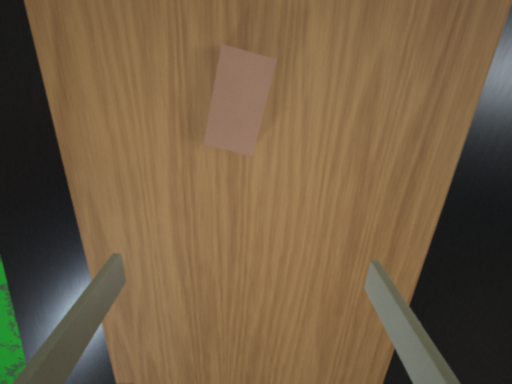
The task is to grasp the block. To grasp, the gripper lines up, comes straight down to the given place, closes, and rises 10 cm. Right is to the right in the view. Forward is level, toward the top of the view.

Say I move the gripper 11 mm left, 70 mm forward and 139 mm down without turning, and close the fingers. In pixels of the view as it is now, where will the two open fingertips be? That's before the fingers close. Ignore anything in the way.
[169, 80] and [301, 86]

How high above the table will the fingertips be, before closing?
9 mm

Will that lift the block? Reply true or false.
true

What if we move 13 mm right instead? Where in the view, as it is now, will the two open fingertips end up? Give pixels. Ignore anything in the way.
[155, 266] and [396, 273]

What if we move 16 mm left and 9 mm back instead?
[92, 284] and [327, 289]
